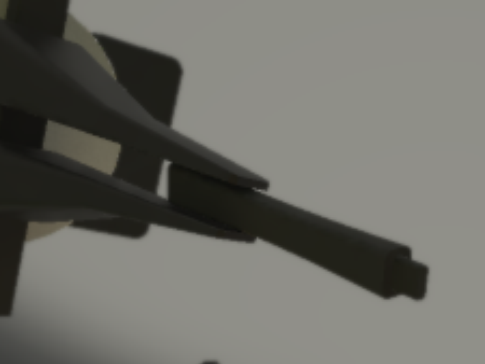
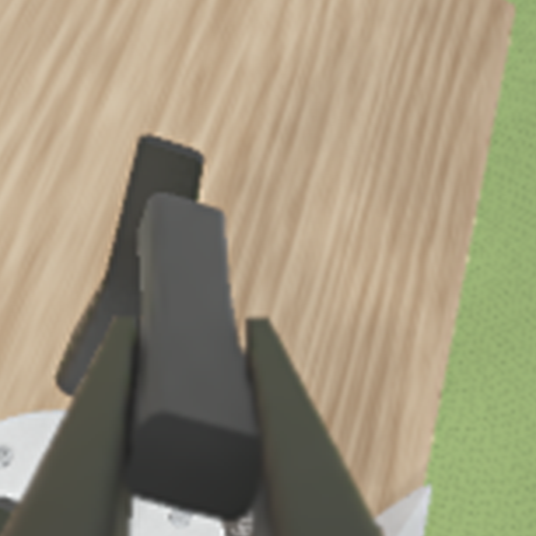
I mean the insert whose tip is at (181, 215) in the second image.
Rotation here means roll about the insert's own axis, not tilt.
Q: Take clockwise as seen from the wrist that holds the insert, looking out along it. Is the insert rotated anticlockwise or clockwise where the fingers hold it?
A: Clockwise

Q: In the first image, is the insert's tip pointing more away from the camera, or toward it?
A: Toward

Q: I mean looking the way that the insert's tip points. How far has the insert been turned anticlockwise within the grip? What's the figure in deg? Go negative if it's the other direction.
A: -17
